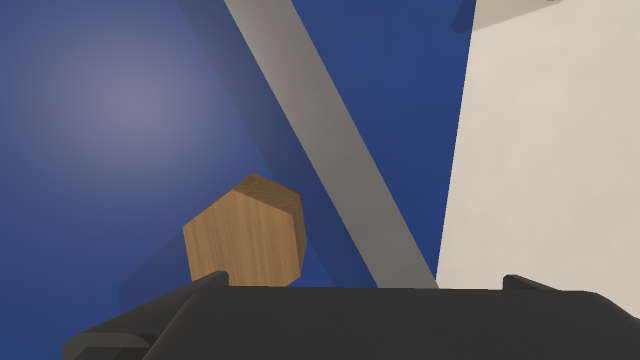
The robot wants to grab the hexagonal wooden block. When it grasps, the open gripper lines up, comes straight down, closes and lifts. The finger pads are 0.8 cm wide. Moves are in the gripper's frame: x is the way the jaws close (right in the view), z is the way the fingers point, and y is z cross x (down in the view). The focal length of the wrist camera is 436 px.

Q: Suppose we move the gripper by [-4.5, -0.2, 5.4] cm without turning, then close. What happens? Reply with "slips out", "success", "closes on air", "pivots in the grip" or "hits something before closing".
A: success
